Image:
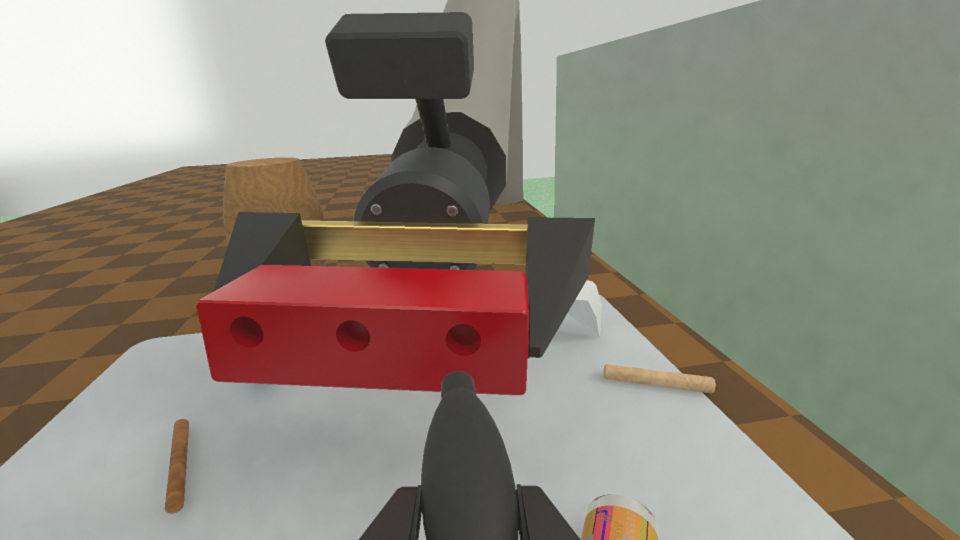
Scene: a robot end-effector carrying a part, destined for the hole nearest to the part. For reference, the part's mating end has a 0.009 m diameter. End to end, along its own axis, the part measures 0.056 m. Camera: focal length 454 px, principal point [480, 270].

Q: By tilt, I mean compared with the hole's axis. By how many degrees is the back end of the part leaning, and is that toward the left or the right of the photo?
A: 12°, toward the right.
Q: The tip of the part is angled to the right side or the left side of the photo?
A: It is angled to the left side.
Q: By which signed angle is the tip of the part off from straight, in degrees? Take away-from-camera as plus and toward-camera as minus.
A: -5°
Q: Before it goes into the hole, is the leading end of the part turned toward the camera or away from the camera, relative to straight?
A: toward
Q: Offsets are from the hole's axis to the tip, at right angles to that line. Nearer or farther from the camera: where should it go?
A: nearer
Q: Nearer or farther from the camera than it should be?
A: farther
